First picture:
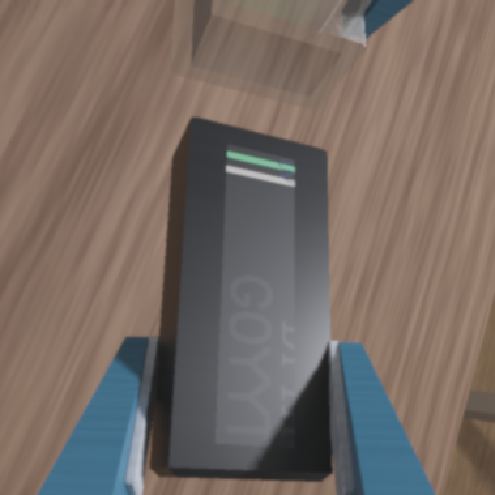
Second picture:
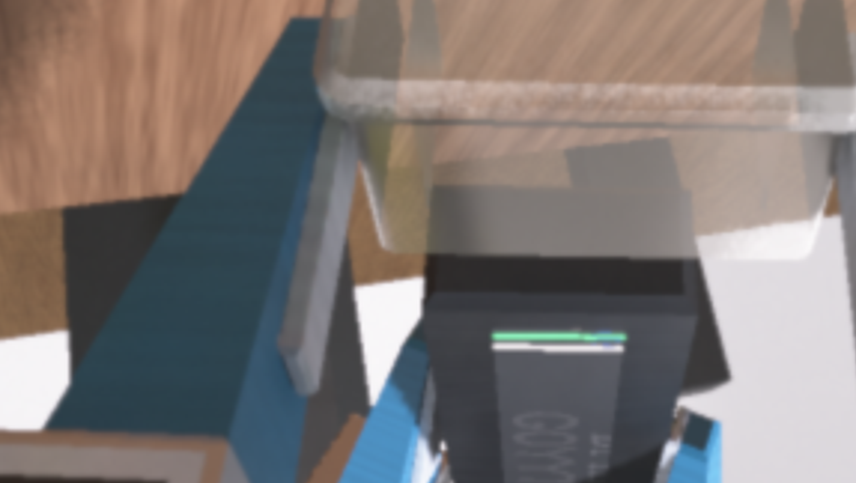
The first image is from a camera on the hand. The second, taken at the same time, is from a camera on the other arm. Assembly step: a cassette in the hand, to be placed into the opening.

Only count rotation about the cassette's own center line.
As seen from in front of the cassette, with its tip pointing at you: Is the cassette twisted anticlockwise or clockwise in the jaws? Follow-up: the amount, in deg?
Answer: anticlockwise, 20.5 degrees
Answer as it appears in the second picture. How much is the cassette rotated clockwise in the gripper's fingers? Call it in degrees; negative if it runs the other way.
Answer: -20.5
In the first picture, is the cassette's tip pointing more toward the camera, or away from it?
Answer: away
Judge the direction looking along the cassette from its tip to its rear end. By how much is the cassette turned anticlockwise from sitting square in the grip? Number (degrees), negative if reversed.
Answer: 20.5
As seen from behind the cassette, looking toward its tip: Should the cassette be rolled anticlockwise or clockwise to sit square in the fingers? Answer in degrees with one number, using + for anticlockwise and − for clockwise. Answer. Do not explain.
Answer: 20.5
